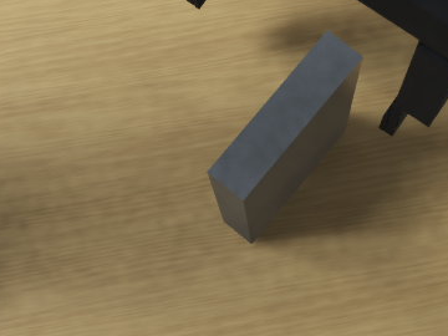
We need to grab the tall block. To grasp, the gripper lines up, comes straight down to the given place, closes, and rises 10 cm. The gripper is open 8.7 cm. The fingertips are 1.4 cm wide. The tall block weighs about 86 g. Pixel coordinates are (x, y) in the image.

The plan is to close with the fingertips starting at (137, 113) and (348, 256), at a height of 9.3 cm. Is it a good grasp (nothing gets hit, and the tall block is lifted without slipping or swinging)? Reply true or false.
false
